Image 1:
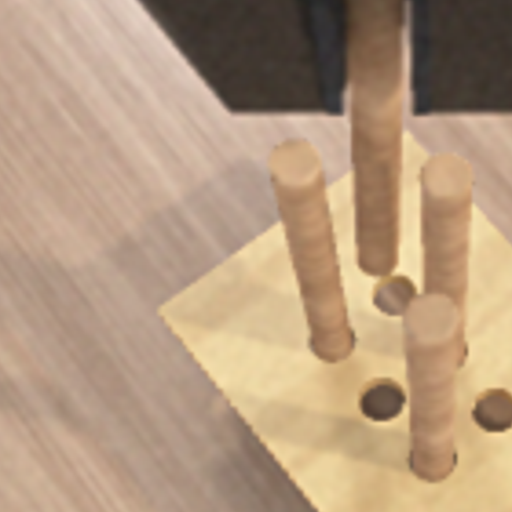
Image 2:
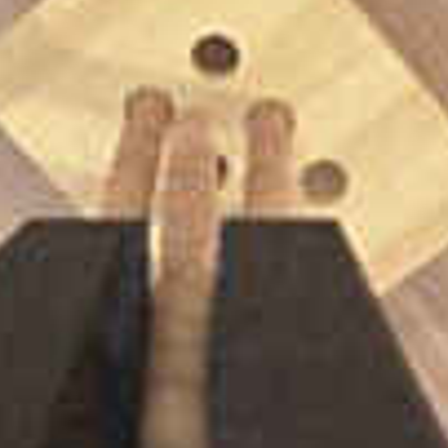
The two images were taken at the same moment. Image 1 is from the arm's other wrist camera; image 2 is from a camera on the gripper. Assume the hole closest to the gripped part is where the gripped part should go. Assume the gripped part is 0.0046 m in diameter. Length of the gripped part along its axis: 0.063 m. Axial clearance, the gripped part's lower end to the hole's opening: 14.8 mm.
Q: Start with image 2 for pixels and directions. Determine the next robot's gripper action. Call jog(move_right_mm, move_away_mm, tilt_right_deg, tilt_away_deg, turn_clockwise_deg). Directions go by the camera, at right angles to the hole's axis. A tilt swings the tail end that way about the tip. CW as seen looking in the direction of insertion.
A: jog(1.0, -2.2, -2, 1, 0)
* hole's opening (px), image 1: (394, 294)
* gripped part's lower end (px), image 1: (377, 259)
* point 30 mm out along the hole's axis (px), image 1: (384, 175)
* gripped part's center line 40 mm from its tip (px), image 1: (375, 43)
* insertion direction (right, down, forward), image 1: [0.00, 0.32, 0.95]
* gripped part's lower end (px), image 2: (194, 126)
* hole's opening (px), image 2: (215, 58)
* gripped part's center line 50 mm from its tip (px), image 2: (180, 373)
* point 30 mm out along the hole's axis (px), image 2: (199, 166)
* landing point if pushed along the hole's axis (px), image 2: (203, 76)
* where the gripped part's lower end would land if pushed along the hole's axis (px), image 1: (383, 310)
